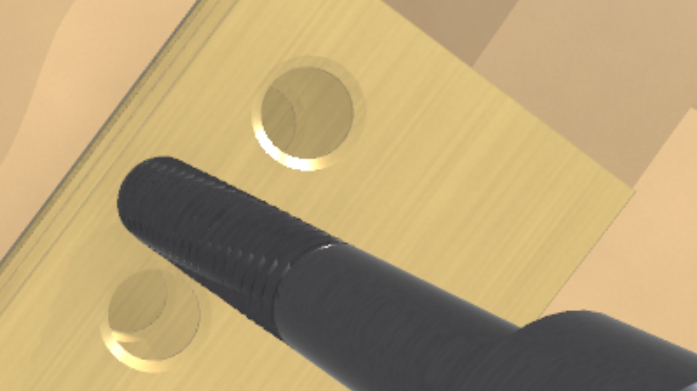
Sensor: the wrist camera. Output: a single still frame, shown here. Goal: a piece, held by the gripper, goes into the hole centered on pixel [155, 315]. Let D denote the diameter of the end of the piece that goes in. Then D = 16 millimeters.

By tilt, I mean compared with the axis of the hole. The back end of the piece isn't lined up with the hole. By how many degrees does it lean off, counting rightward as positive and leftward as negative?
+16°
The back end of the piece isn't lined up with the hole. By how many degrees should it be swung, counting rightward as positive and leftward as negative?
-16°
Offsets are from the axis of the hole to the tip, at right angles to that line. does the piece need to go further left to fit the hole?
no
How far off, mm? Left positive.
0.8 mm
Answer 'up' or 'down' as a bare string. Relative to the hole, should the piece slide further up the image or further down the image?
down
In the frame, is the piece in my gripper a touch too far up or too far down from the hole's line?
up
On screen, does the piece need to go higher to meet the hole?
No
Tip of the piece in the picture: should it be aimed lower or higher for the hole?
lower
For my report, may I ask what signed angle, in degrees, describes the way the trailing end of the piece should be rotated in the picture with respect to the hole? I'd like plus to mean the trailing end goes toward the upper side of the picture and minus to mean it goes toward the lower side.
+14°
